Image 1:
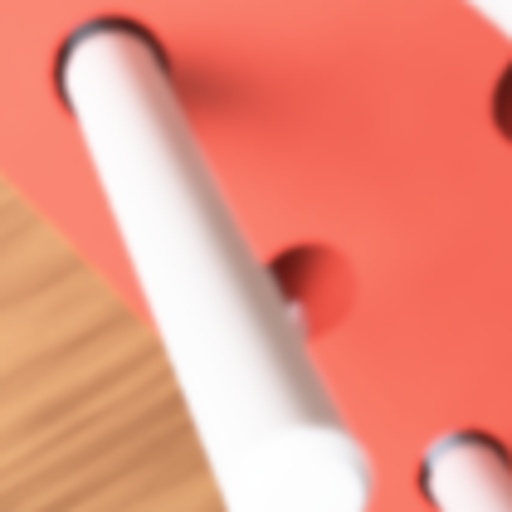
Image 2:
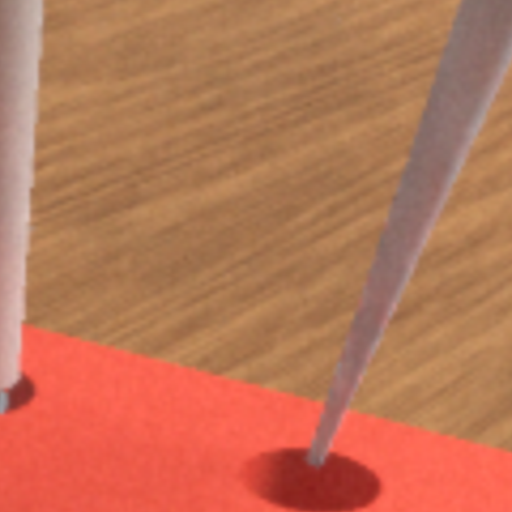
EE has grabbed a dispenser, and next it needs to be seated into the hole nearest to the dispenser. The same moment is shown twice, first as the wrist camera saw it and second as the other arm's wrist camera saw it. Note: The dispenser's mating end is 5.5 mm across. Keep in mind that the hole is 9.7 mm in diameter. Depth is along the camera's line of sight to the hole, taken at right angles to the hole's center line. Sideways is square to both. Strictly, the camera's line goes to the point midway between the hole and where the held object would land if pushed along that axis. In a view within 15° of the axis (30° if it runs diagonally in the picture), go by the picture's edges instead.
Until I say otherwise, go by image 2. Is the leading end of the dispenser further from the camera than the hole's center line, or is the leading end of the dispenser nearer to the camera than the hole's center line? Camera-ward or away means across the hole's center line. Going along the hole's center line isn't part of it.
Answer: further
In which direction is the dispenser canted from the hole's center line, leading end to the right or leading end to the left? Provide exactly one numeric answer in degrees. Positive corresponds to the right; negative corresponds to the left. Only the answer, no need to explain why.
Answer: -13
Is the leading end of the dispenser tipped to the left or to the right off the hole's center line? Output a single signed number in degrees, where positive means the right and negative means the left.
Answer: -13
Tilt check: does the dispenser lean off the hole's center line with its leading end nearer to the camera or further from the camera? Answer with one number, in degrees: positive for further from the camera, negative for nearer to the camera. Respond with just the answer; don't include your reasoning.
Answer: -5
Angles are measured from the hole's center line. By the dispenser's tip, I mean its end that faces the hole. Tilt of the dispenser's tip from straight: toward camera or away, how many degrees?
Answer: Toward, 5°
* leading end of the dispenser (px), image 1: [297, 308]
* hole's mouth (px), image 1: [304, 292]
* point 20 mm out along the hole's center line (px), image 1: [367, 401]
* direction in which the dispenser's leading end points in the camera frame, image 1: [0.00, -0.48, 0.87]
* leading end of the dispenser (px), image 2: [313, 462]
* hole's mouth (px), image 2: [311, 480]
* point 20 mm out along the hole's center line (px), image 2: [348, 199]
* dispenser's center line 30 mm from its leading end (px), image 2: [482, 42]
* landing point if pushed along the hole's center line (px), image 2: [312, 470]
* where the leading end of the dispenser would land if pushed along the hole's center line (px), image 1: [295, 305]
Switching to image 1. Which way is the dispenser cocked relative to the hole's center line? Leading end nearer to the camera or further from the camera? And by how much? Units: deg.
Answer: further, 10°
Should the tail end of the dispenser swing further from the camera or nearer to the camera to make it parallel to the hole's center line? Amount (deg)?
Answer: further, 10°
